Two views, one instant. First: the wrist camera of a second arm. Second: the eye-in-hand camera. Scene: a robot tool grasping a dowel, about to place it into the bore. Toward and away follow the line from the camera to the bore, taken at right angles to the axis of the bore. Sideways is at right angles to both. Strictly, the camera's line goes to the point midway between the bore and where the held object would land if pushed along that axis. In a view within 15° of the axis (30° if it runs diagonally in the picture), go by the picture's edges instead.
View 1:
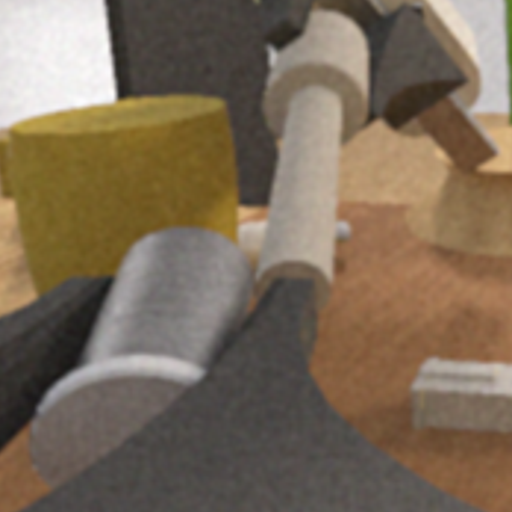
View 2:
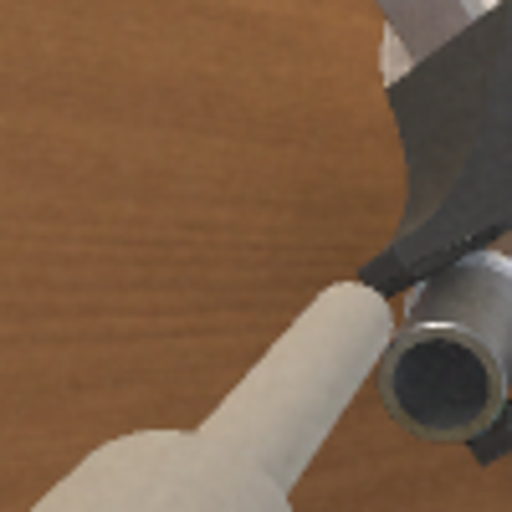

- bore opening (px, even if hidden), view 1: x=188, y=278
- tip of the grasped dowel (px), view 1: x=292, y=291
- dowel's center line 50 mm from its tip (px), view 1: x=315, y=116
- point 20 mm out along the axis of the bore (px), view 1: x=214, y=193
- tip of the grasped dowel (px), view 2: x=351, y=322
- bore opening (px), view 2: x=441, y=384
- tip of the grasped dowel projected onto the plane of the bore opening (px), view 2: x=352, y=321
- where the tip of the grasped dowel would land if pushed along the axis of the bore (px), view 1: x=292, y=292
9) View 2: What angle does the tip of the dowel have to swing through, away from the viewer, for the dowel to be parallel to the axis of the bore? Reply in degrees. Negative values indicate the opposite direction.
-1
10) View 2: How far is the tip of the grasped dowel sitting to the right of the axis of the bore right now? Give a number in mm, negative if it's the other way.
-12
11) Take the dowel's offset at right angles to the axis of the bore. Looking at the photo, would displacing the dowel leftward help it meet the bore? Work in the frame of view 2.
No
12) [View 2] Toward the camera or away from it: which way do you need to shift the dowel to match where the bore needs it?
Away
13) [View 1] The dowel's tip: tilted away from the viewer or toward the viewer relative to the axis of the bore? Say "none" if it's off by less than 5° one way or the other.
none
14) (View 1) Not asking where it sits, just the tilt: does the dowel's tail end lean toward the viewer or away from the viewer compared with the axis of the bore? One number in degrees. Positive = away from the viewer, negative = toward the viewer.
-1
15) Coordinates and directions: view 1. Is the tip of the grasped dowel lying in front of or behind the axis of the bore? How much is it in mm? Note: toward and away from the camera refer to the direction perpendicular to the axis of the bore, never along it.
0 mm
